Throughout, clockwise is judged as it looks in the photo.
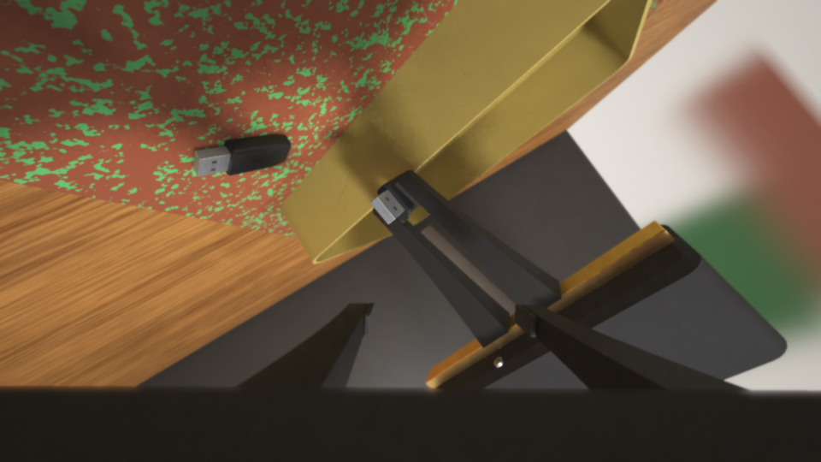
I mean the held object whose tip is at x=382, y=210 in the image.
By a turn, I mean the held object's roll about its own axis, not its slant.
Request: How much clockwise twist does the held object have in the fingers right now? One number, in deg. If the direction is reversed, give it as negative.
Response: 7
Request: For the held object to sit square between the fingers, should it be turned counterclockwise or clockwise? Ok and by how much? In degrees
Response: 7° counterclockwise
